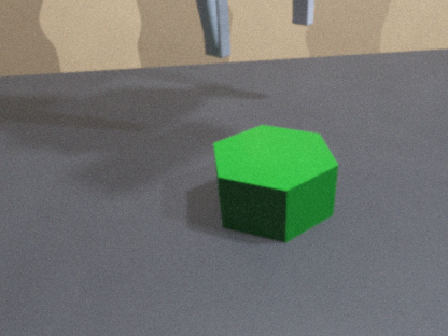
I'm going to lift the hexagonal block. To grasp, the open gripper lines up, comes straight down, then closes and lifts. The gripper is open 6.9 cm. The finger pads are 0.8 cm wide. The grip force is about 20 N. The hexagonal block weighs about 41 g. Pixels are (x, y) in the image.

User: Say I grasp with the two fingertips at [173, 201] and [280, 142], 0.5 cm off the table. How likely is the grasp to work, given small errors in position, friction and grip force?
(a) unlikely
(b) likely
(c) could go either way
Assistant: a
